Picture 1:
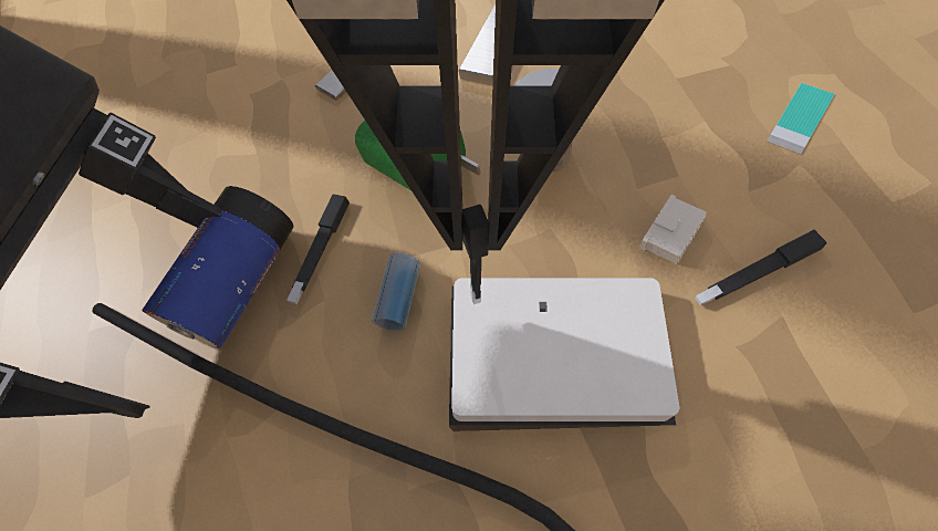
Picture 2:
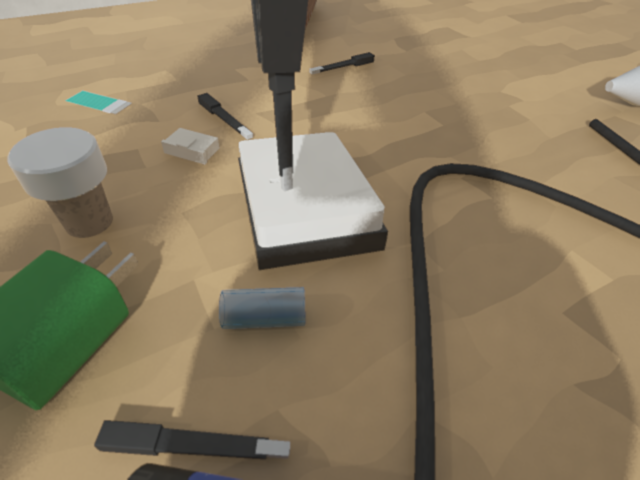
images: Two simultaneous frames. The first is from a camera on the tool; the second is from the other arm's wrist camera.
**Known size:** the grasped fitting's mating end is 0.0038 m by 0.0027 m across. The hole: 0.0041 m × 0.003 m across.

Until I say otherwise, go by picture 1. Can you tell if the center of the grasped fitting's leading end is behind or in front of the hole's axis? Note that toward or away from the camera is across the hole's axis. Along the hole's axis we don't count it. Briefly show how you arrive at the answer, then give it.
Picture 1: tip at (475, 299), hole at (543, 307)
Picture 2: tip at (287, 188), hole at (274, 180)
Let g be the gap along the axis, d the offset away from picture 1's camera, and s the offset to the right in picture 1
s ≈ -24.9 mm
In picture 1 it looks -3.8 mm out along the axis: 0.41 g + 0.9 d + 0.13 s = -3.8
In picture 2 it looks -3.3 mm out along the axis: 0.87 g + 0.02 d + 0.5 s = -3.3
Solving: g = 10.6 mm, d = -5.5 mm
Answer: In front
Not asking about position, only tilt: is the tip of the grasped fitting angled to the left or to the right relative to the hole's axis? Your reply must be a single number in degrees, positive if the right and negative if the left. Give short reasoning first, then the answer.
Tip at (475, 299)
50 mm back along its center line: (475, 226)
If it were straight, that would be at (475, 226)
The difference has a component of 0.0 px to the left
At about 3.6 px/mm, that's 0.0 / 3.6 = 0.0 mm
Its rear end leans asin(0.0 / 50) = 0° that way
Answer: 0
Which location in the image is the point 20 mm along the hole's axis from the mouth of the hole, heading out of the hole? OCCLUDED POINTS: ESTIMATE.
(549, 284)
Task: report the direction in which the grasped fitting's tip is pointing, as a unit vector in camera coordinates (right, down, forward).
[0.00, 0.45, 0.89]
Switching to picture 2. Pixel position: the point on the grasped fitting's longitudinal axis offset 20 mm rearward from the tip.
(284, 140)
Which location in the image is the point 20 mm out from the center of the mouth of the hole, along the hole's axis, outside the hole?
(271, 138)
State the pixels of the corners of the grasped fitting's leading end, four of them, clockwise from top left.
(281, 188), (289, 185), (293, 189), (284, 191)
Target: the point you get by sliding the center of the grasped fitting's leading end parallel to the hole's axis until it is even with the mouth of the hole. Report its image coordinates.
(288, 211)
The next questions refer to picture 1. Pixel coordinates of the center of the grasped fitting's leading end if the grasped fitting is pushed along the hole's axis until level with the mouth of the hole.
(475, 310)
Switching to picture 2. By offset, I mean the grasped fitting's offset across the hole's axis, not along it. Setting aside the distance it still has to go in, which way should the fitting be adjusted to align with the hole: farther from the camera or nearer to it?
Farther
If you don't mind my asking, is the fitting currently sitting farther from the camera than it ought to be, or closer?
closer
